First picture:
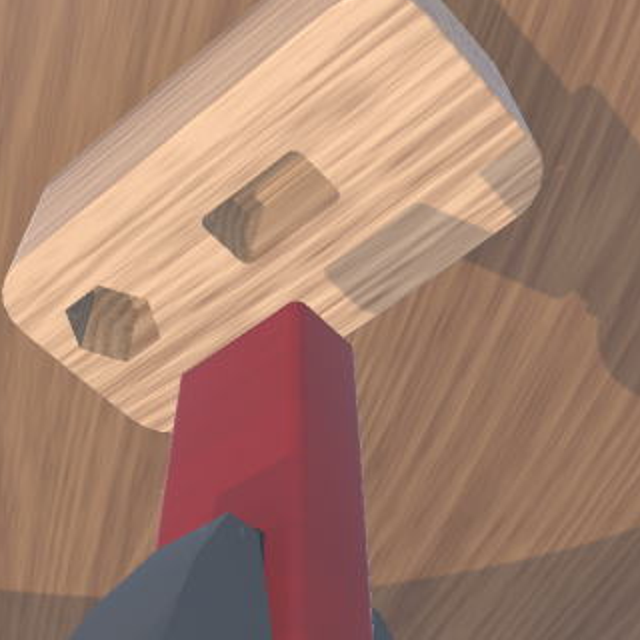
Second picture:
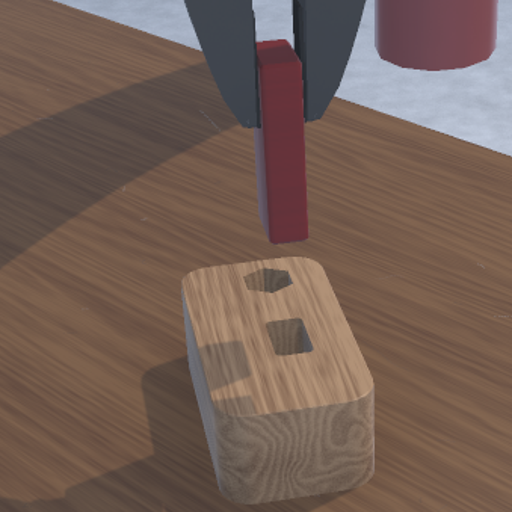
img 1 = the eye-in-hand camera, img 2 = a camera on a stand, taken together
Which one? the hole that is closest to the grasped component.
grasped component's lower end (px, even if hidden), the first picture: [266, 361]
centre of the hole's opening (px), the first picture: [270, 209]
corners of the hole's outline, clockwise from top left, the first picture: [197, 221], [295, 146], [344, 196], [247, 267]
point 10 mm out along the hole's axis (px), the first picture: [269, 243]
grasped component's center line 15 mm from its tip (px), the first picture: [262, 444]
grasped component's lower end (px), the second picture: [283, 228]
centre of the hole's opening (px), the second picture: [289, 336]
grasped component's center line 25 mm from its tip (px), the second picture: [279, 150]
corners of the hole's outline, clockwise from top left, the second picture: [264, 322], [301, 317], [314, 351], [276, 356]
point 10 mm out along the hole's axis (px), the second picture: [287, 309]
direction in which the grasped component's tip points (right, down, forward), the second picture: [0.03, 0.83, 0.55]
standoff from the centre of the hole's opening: 38.0 mm
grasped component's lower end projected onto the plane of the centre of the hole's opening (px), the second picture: [288, 336]
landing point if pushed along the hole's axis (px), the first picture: [270, 209]

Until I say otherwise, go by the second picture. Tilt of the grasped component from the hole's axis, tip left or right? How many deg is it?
0°
